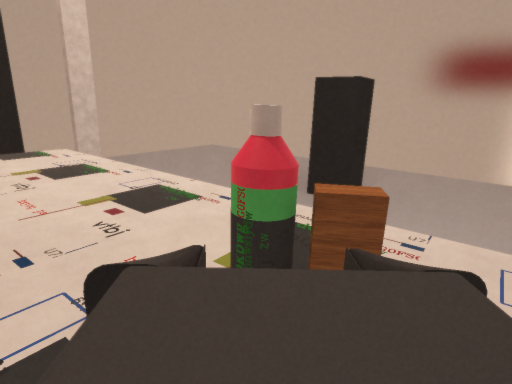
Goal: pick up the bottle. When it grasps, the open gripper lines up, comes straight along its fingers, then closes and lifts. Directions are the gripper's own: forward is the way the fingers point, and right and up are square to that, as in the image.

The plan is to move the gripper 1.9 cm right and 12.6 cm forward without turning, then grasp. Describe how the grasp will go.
A finger hits the bottle on the way in.

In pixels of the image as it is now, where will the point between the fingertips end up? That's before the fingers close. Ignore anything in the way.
[287, 188]

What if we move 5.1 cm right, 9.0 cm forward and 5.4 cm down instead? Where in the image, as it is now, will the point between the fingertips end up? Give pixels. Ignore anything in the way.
[329, 267]

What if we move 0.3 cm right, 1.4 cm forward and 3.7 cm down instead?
[276, 309]

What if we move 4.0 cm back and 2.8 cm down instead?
[279, 380]

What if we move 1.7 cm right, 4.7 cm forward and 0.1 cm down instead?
[298, 224]

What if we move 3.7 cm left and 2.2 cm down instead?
[196, 298]

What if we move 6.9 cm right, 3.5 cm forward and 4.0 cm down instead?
[381, 293]

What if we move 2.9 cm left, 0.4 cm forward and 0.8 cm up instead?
[212, 238]

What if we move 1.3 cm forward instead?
[273, 246]
